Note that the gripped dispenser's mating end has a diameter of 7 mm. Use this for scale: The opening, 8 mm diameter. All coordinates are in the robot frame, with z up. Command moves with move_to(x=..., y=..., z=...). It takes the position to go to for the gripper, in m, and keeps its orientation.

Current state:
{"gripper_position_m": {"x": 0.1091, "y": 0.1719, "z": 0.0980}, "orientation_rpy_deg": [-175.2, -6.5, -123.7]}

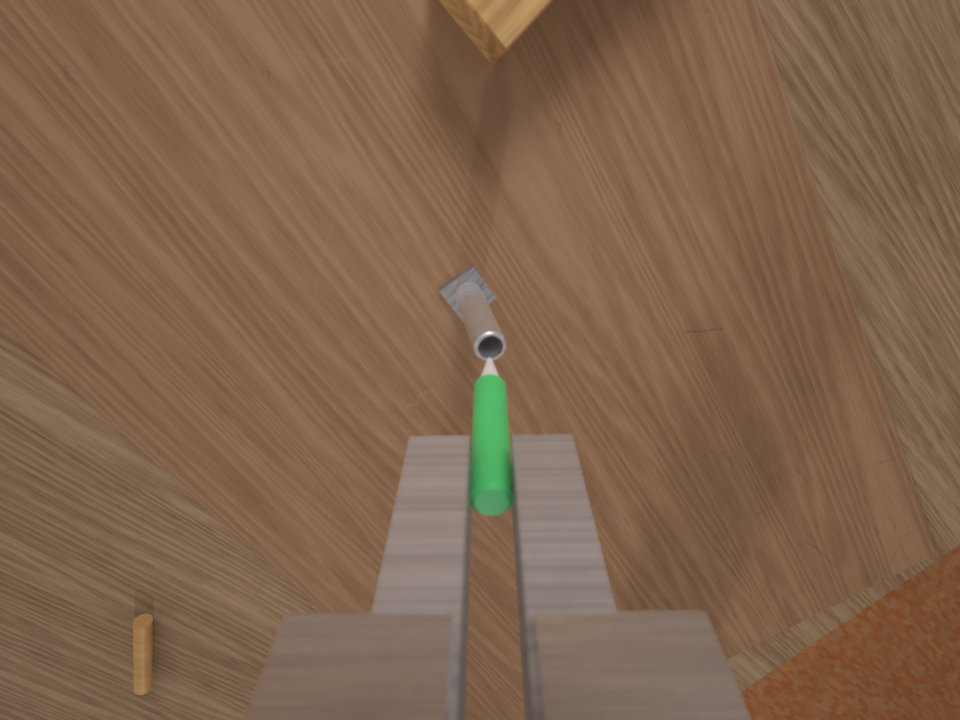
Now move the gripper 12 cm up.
move_to(x=0.1091, y=0.1719, z=0.2180)

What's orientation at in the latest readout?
[-175.2, -6.5, -123.7]
